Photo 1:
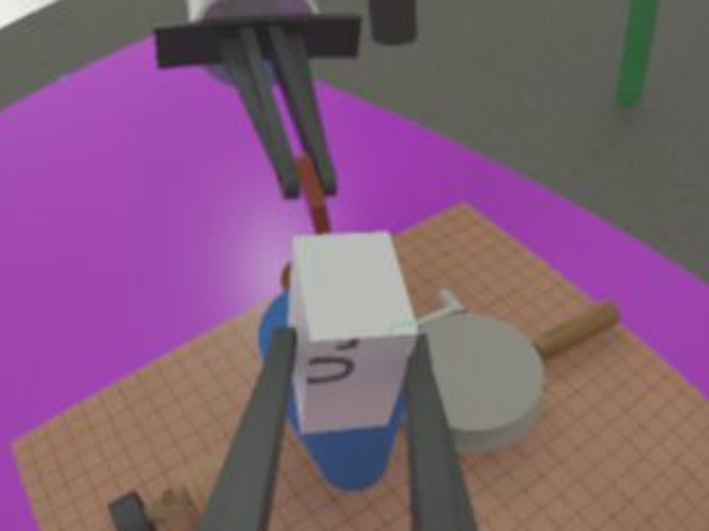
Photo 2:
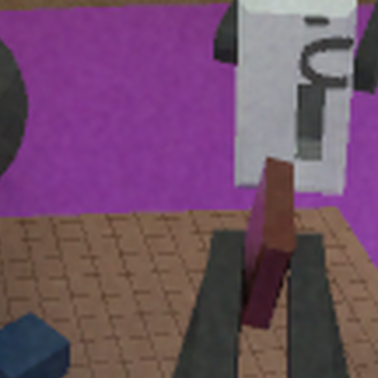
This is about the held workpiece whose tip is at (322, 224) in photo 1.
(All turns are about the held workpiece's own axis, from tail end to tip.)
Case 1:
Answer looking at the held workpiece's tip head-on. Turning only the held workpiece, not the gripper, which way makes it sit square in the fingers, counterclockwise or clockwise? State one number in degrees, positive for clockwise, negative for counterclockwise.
12
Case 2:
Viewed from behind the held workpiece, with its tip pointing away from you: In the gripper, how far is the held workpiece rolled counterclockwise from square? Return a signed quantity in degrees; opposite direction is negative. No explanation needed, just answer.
-12
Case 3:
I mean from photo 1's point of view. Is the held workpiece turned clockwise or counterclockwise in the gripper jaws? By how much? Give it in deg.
12° counterclockwise
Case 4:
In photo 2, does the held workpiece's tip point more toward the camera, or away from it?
away
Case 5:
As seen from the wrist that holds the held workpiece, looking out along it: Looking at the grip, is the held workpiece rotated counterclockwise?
no
